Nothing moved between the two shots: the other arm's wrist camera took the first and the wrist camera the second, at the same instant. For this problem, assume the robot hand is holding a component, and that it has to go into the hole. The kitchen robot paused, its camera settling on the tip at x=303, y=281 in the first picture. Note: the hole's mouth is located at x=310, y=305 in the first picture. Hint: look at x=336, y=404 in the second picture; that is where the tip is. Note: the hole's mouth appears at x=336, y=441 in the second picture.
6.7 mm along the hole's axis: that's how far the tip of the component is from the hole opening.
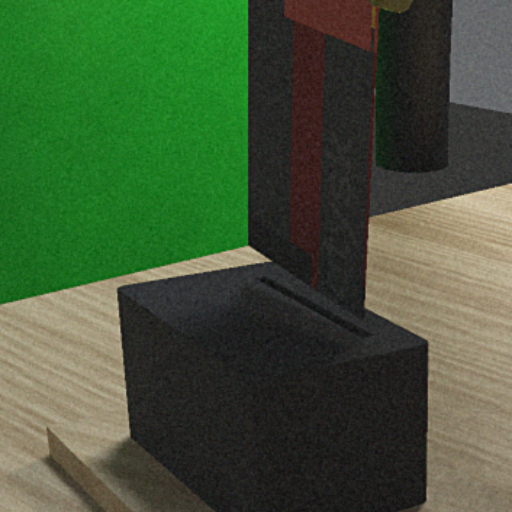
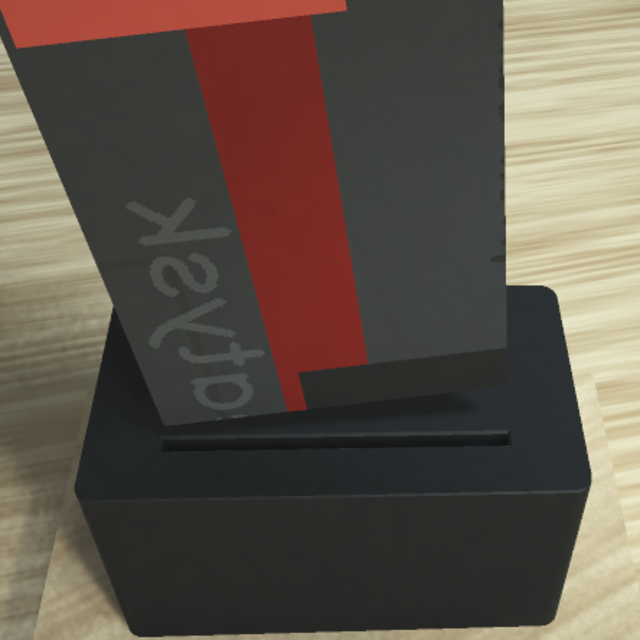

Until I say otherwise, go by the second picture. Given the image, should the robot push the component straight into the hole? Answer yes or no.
No. Tilt the component's top 5.9 deg right, pivoting on its tip. Turn it 2.6 deg clockwise, as seen from its top. Move the component 1.9 mm closer to the camera. Then slide it straight in.
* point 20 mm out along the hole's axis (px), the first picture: x=308, y=229
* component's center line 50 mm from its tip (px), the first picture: x=307, y=84
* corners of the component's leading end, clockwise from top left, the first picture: x=250, y=248, x=253, y=247, x=360, y=317, x=357, y=318
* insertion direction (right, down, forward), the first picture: [-0.03, 0.91, 0.41]
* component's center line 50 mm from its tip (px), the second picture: x=278, y=128
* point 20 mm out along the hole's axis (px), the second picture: x=331, y=354
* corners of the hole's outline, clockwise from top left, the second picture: x=162, y=438, x=507, y=432, x=508, y=443, x=160, y=450
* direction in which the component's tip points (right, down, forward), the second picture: [0.07, 0.63, 0.77]
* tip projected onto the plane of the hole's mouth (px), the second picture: x=337, y=431
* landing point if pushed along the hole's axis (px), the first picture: x=303, y=306
